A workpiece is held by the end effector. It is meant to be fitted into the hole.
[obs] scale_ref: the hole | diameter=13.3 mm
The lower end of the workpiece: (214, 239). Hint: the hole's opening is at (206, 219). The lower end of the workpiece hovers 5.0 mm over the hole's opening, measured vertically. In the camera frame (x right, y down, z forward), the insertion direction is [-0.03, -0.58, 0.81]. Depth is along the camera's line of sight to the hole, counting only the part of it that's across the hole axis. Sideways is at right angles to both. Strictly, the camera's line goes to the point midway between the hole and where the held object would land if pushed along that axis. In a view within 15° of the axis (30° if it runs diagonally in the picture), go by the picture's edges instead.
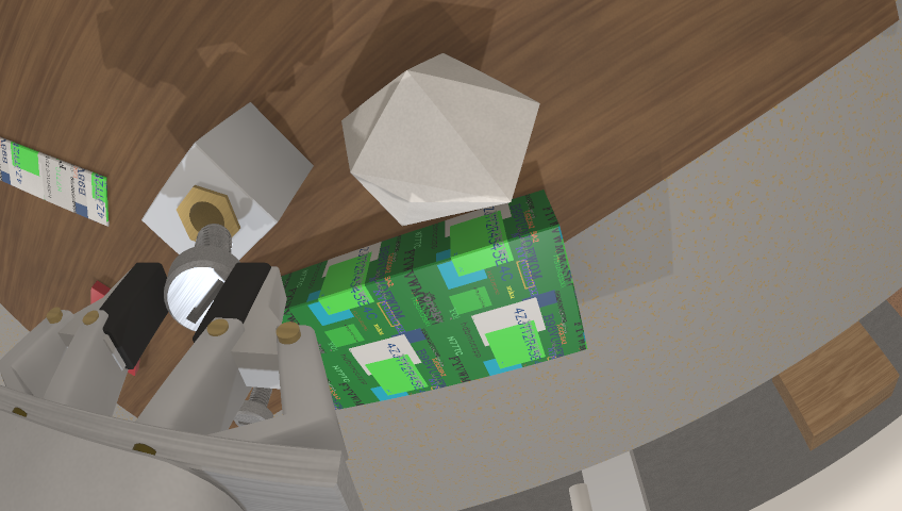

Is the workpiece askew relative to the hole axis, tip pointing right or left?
Left

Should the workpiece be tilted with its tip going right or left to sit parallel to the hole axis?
Right
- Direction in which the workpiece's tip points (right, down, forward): [-0.39, -0.52, 0.76]

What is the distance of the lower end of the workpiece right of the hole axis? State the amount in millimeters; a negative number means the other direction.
6.1

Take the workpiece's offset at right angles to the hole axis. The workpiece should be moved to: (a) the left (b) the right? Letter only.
a
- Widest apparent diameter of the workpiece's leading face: 35 px
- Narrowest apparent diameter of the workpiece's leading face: 32 px

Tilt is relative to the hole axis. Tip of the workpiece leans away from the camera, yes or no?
Yes
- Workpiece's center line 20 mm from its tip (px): (209, 273)
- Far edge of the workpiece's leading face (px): (205, 253)
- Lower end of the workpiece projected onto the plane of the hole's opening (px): (220, 231)
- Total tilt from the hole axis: 21.3°
